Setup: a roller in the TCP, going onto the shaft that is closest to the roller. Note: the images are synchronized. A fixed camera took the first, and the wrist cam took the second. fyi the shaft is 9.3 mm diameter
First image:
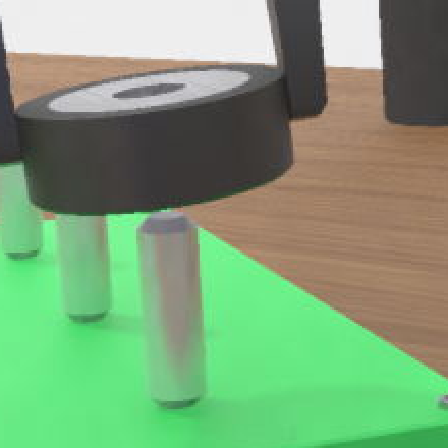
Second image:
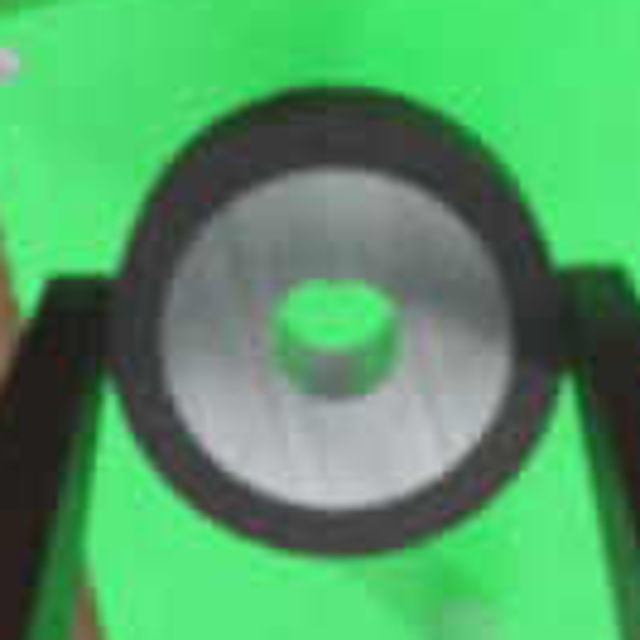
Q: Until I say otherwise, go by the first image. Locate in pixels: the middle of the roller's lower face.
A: [162, 182]
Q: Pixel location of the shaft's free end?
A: [166, 215]
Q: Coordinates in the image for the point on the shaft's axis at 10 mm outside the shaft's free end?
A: [162, 149]
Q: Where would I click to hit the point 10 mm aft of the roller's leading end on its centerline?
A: [152, 117]
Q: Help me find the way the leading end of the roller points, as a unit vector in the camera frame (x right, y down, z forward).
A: [0.14, 0.98, 0.16]
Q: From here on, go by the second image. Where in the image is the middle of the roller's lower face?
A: [335, 291]
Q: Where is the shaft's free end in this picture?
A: [337, 247]
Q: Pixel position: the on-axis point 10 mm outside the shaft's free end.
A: [329, 278]
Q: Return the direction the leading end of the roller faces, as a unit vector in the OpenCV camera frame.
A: [0.04, -0.14, 0.99]
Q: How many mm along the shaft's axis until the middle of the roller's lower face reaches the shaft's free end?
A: 4.4 mm
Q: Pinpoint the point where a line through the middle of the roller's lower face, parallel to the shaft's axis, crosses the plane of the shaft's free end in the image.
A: [338, 277]
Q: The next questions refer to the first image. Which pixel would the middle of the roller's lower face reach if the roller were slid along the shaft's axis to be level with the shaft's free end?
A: [164, 210]
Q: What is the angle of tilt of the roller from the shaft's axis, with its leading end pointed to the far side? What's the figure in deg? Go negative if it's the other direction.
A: 0
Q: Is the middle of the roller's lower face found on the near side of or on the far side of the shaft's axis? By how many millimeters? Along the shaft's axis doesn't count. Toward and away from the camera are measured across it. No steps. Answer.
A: Far side, 3.0 mm
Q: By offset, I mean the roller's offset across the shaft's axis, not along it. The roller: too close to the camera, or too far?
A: Too far
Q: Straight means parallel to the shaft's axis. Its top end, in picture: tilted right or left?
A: left
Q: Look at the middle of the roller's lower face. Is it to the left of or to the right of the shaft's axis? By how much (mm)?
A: Left, 0.3 mm
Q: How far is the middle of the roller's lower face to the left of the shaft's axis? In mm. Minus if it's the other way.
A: 0.3
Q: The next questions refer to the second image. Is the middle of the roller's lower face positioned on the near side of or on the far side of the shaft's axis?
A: Far side
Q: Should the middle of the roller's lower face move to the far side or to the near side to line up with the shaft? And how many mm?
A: Near side, 2.9 mm
